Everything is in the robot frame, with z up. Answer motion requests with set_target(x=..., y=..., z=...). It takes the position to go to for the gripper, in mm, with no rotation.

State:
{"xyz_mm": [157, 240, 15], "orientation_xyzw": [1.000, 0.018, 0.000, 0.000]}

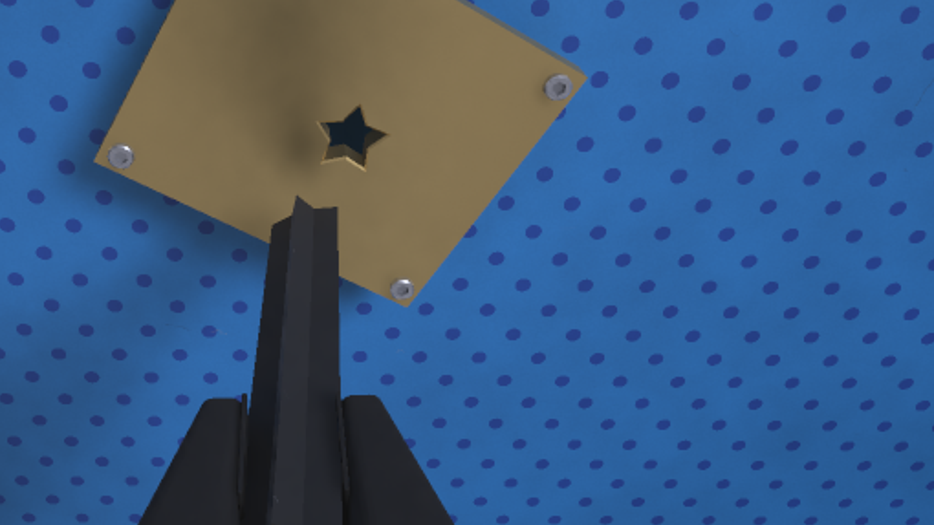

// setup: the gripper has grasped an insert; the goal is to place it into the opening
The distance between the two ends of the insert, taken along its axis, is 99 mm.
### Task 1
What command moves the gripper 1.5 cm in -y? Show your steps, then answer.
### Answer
Now at [157, 240, 15]
Move by [0, -15, 0]
x: 157 + 0 = 157
y: 240 - 15 = 225
z: 15 + 0 = 15
Answer: set_target(x=157, y=225, z=15)

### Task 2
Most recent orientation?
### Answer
[1.000, 0.018, 0.000, 0.000]
